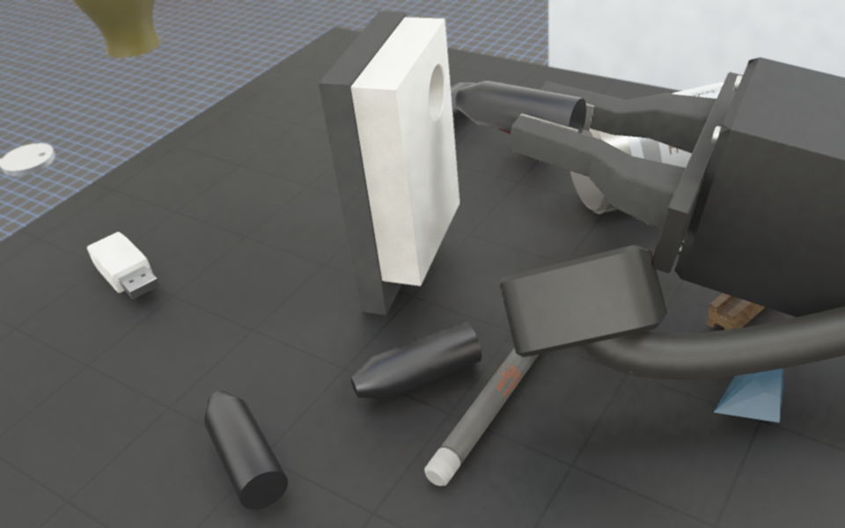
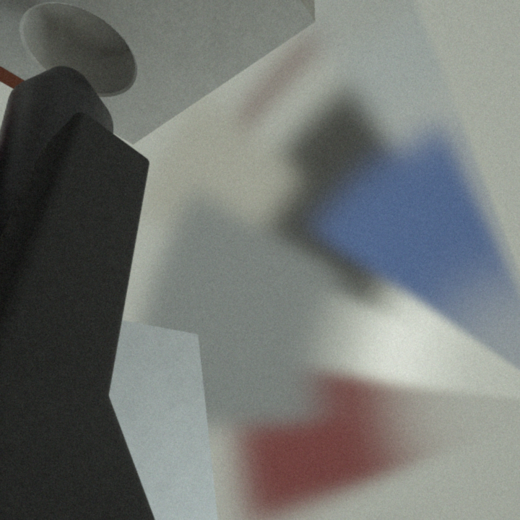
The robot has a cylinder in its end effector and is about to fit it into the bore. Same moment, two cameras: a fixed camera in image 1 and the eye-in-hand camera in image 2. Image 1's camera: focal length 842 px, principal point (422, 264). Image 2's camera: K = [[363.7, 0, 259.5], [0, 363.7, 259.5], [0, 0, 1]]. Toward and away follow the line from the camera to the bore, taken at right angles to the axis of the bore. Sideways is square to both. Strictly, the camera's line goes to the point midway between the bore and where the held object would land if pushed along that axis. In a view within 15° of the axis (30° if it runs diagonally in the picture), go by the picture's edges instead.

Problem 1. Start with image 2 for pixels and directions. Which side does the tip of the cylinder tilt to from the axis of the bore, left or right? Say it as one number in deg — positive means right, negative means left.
-4
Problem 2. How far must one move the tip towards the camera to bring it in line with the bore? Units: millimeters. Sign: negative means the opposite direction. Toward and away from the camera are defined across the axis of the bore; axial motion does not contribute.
-1.2
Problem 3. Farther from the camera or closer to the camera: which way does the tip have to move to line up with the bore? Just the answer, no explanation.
Farther
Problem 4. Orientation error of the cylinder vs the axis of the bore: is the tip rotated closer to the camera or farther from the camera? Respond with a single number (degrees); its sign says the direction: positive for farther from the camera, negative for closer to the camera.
+13
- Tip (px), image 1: (460, 98)
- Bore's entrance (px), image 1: (437, 92)
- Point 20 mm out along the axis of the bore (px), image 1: (491, 96)
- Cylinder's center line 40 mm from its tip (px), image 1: (564, 118)
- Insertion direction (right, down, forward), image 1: [-0.95, -0.12, 0.29]
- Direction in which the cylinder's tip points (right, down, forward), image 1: [-0.85, -0.26, 0.46]
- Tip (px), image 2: (68, 85)
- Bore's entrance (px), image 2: (81, 56)
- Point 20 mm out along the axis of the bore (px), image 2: (59, 141)
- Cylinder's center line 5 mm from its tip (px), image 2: (65, 103)
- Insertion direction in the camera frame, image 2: [0.02, -0.94, 0.35]
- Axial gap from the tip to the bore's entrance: 8.8 mm
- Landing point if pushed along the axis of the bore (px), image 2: (78, 49)
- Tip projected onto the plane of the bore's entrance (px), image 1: (436, 96)
